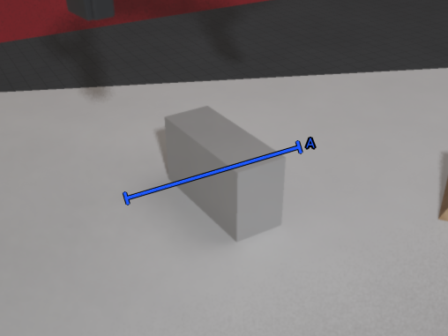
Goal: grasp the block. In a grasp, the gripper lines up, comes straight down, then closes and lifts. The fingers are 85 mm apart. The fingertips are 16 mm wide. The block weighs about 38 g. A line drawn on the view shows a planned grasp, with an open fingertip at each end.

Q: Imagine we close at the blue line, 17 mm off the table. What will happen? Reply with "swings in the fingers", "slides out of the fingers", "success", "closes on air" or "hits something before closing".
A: success
